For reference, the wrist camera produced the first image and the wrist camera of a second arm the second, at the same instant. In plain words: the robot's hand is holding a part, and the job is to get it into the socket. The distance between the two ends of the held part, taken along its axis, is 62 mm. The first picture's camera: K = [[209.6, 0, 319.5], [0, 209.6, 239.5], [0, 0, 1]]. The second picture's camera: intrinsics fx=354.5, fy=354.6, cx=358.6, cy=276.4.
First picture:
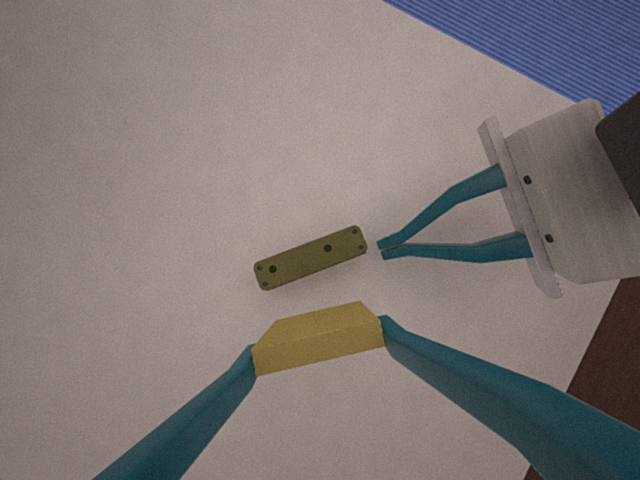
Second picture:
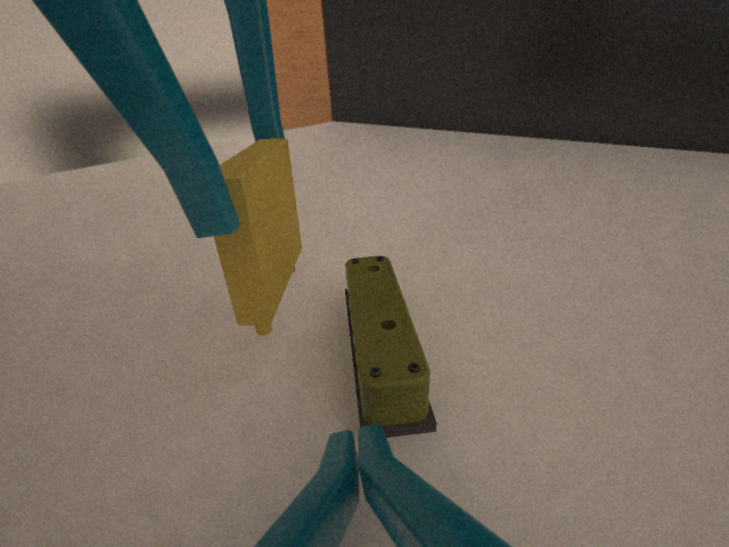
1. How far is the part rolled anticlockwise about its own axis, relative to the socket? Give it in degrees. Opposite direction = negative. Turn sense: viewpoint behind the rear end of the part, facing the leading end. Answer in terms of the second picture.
-8
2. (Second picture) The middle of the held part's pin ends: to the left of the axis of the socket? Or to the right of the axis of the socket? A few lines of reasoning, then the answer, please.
Leading end at (278, 298), socket at (380, 293)
Gap along the axis ≈ 2.8 mm
Pushed straight in, it lands at (279, 303)
Its miss has a component of 100.8 px to the left
Scale that way ≈ 2.22 px/mm
Offset = 100.8 / 2.22 = 45.4 mm
Answer: Left
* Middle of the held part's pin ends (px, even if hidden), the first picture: (320, 315)
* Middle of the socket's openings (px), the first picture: (300, 258)
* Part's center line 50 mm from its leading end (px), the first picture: (318, 338)
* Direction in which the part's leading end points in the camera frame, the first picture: [0.02, 0.12, 0.99]
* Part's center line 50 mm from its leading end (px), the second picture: (258, 187)
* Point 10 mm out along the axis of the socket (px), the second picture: (379, 274)
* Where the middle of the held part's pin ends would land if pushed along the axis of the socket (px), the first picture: (320, 314)
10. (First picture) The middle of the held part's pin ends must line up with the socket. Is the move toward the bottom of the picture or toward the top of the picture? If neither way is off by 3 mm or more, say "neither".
Up
